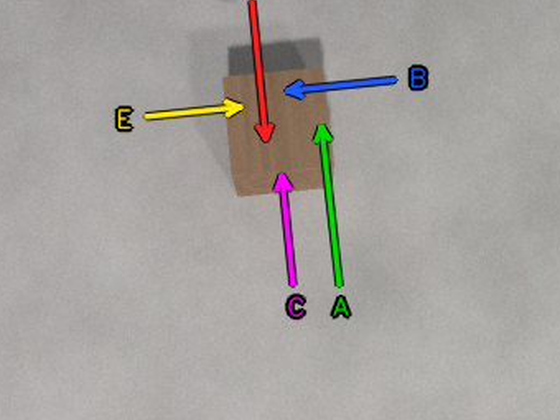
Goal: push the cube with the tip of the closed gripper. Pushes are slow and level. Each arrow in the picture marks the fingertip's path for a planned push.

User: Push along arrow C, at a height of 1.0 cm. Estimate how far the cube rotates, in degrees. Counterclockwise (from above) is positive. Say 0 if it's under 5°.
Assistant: 0

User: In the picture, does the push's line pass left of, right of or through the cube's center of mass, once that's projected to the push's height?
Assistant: Through it

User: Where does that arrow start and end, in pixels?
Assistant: From (293, 284) to (281, 176)
